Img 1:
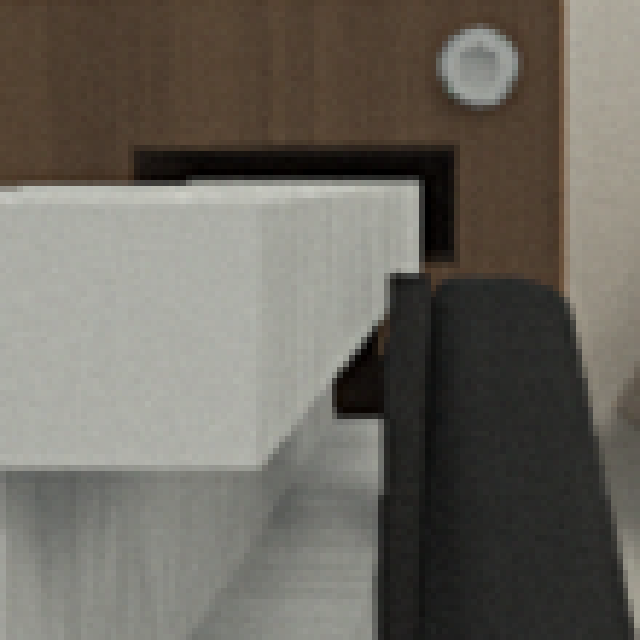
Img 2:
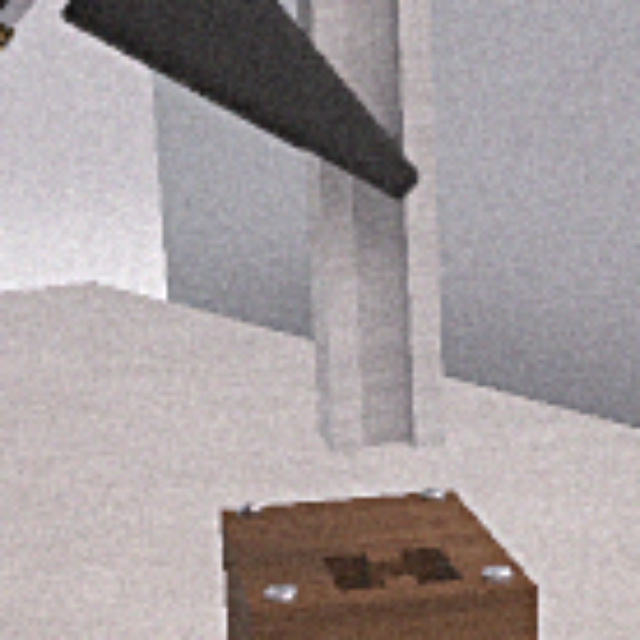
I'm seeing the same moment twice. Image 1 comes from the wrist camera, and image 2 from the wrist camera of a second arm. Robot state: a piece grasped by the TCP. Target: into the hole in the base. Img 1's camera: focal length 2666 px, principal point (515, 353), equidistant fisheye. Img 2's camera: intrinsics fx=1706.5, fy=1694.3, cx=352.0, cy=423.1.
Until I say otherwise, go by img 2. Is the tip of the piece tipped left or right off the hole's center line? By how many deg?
0.1° left
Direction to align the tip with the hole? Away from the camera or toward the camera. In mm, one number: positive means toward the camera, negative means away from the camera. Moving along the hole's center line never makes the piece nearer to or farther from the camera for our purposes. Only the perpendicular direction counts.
0.0
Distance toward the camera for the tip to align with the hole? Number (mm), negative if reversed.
0.0
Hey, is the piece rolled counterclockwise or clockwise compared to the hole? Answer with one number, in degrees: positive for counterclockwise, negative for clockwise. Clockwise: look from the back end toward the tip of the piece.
0.0
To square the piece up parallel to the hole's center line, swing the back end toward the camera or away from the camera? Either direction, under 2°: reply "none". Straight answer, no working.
none
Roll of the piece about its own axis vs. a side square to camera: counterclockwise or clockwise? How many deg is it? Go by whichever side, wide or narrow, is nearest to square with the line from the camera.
9.3° counterclockwise
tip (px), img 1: (258, 345)
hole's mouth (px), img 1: (293, 309)
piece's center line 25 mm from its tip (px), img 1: (213, 377)
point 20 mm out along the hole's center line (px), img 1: (265, 326)
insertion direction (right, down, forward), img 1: [0.00, -0.07, 1.00]
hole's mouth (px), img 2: (390, 566)
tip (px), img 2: (380, 439)
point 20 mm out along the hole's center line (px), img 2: (386, 457)
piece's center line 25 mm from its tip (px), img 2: (374, 297)
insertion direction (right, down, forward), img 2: [0.05, 0.98, 0.21]
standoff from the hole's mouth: 23.2 mm
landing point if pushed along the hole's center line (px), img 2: (385, 567)
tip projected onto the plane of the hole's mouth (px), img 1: (291, 323)
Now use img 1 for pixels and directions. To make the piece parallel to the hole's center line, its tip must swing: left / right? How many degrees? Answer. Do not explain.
0.4° right
